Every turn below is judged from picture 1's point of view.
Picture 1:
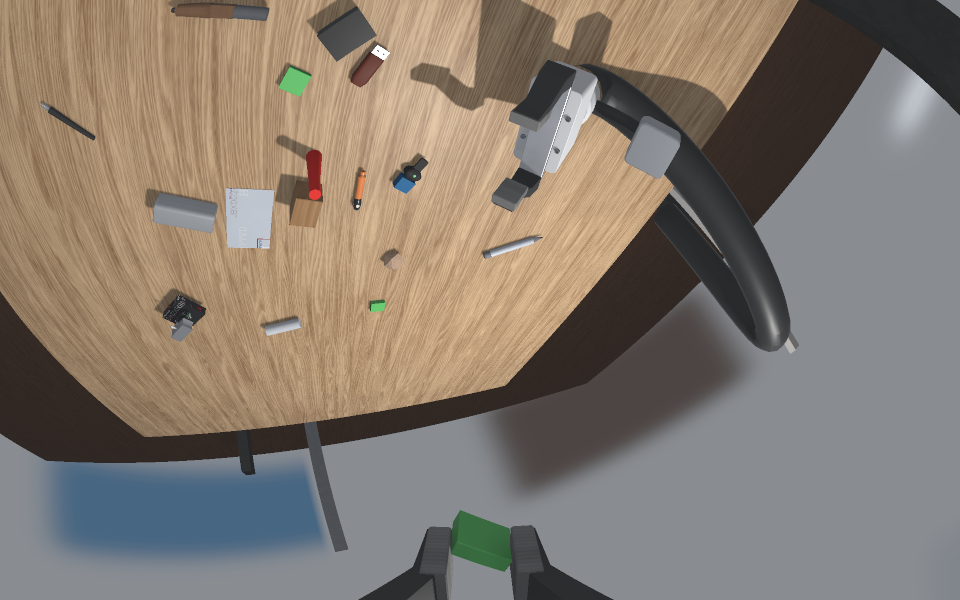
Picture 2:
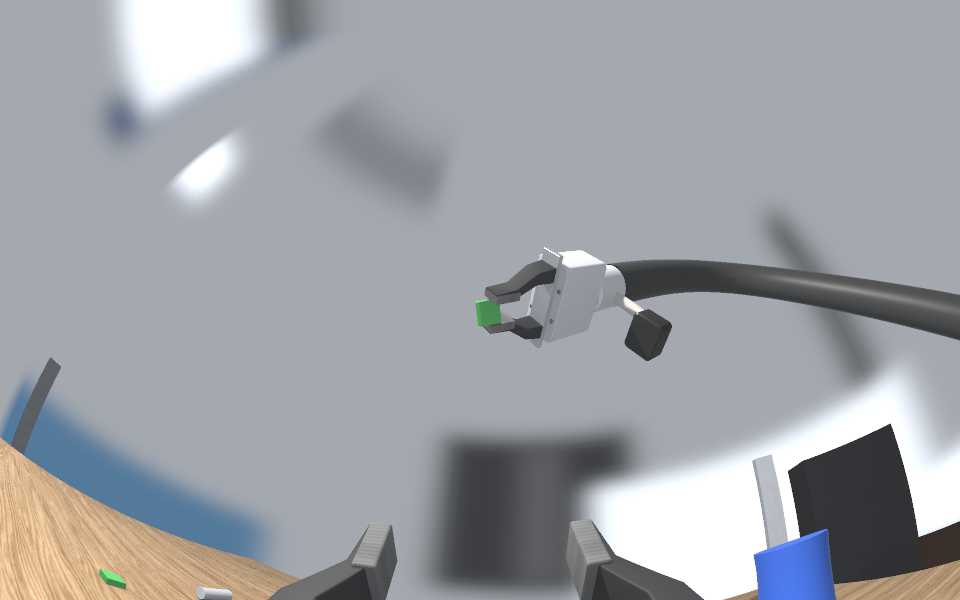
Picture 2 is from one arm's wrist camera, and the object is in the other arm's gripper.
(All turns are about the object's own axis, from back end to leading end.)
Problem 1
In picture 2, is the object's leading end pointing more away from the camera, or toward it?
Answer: toward
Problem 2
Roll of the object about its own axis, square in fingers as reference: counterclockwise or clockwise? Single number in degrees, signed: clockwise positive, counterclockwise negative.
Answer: 27
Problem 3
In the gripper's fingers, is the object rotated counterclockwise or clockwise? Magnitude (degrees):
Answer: clockwise, 27°
